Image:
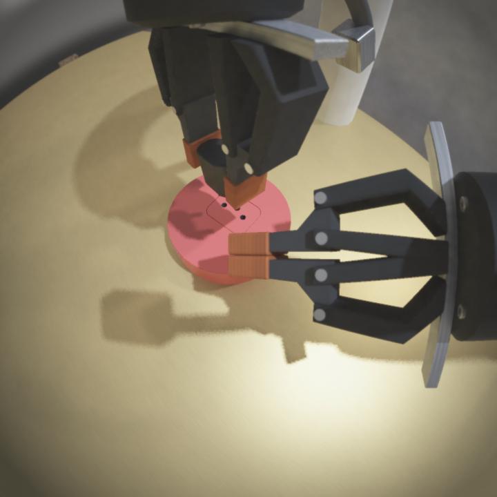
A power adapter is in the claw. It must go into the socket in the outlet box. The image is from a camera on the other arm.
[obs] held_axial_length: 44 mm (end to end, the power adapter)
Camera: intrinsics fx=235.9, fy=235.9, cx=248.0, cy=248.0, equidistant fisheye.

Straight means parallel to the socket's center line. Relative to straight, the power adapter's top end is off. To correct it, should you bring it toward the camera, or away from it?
toward
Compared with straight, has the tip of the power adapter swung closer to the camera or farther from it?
closer
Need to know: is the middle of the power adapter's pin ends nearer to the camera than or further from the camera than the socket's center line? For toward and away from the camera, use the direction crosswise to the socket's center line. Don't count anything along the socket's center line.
Nearer
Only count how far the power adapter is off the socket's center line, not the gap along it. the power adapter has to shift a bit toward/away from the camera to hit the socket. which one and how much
away, 5.7 mm
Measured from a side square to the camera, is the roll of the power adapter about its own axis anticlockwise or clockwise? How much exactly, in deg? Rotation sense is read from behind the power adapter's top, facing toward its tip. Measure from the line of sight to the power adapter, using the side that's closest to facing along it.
Anticlockwise, 29°
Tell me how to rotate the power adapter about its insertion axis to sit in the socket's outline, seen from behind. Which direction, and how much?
Counterclockwise, 12 degrees
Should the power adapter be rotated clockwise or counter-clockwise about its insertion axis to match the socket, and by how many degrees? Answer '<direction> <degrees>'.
counter-clockwise 12
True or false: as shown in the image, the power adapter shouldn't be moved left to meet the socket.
True
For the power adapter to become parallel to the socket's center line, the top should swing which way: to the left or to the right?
Right
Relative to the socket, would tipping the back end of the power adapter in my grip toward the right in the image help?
Yes
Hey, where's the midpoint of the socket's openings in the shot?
(233, 211)
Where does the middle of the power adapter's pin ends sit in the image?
(228, 201)
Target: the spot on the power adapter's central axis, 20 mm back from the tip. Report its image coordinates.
(224, 181)
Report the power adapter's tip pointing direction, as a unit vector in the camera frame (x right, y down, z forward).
[0.07, 0.50, 0.86]
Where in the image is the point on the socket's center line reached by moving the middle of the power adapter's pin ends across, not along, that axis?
(232, 194)
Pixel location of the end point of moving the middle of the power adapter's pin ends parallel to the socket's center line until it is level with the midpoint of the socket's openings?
(229, 217)
